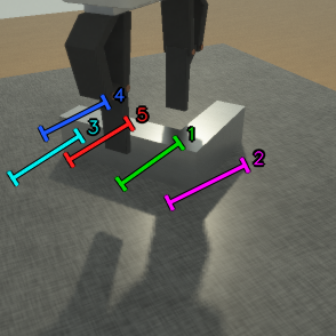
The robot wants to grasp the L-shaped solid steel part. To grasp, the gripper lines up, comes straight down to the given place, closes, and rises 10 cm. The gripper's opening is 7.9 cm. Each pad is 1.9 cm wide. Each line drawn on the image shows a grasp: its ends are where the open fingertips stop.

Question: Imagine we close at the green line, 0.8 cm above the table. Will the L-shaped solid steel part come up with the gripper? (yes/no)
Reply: yes
